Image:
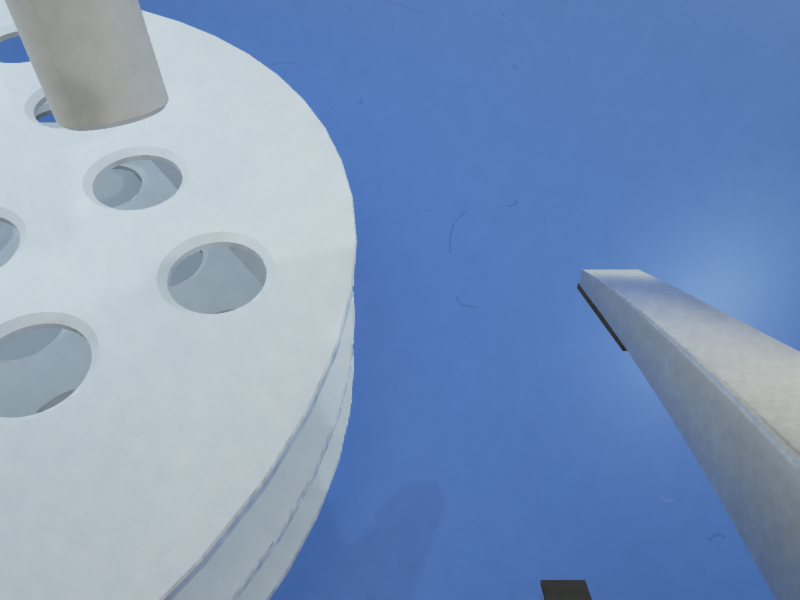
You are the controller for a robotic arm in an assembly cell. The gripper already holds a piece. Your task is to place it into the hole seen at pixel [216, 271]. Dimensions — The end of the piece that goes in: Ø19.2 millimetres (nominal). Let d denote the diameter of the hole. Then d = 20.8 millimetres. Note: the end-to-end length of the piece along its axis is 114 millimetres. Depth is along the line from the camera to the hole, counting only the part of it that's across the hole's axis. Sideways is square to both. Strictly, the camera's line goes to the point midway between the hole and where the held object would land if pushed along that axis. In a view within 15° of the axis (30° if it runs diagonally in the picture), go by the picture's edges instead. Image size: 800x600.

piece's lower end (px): (115, 114)
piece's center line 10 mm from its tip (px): (94, 56)
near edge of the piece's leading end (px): (116, 126)
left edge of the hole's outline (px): (166, 284)
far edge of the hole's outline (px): (205, 239)
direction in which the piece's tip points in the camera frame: [0.11, 0.83, 0.55]
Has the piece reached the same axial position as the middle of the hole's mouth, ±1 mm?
no
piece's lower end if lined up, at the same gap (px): (185, 145)
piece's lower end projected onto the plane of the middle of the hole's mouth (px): (158, 242)
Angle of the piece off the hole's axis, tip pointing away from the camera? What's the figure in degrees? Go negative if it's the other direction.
-20
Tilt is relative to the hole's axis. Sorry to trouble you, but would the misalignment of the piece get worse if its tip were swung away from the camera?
No
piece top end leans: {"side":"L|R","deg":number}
{"side":"L","deg":2}
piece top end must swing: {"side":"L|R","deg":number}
{"side":"R","deg":2}
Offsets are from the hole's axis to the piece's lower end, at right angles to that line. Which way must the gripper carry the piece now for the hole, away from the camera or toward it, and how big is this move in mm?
Toward the camera, 12.7 mm.
